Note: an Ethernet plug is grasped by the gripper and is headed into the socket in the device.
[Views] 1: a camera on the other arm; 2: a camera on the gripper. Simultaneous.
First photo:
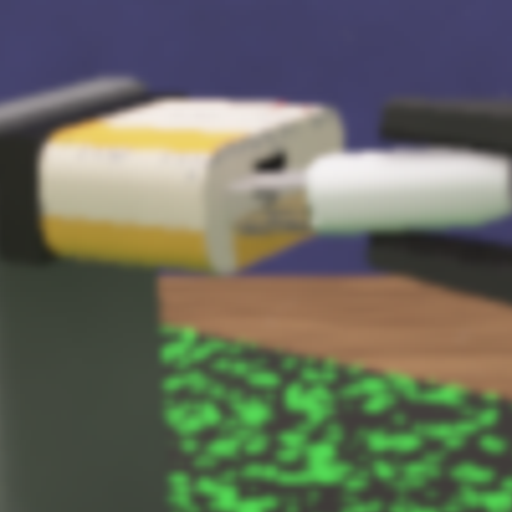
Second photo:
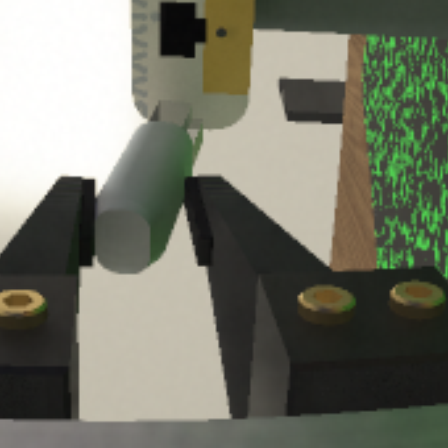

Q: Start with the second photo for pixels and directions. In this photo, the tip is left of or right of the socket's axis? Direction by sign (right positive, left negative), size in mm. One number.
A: 2.8
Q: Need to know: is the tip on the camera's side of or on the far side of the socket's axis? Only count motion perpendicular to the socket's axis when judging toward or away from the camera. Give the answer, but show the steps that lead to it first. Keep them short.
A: The second photo: tip at [176, 127], socket at [177, 29]
The first photo: tip at [236, 201], socket at [270, 175]
Let g be the gap along the axis, d the offset away from the second photo's camera, and s the offset to the right in the second photo
s ≈ 2.8 mm
In the second photo it looks 19.3 mm out along the axis: 0.49 g + 0.87 d - 0.01 s = 19.3
In the first photo it looks -5.5 mm out along the axis: 0.87 g - 0.5 d + 0.06 s = -5.5
Solving: g = 4.7 mm, d = 19.6 mm
Answer: Far side
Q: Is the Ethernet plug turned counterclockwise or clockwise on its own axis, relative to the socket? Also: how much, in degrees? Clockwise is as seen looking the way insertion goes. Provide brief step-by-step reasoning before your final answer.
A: Across its tip, its midline runs from [154, 126] to [197, 129]
Matched to the socket, that would run from [154, 125] to [197, 130]
So it's rolled about 1° counterclockwise
Answer: Counterclockwise, 1°
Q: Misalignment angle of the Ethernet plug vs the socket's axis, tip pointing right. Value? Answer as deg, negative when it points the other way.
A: 7
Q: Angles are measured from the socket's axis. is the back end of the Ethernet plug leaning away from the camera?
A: no
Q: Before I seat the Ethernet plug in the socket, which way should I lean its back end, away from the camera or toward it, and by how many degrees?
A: Away from the camera, by 12 degrees.
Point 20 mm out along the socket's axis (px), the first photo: [369, 182]
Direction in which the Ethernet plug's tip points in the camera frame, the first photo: [-0.90, 0.10, 0.42]
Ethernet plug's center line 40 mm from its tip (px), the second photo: [132, 221]
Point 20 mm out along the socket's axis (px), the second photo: [167, 85]
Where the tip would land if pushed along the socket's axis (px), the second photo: [178, 114]
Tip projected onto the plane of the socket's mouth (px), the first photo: [213, 199]
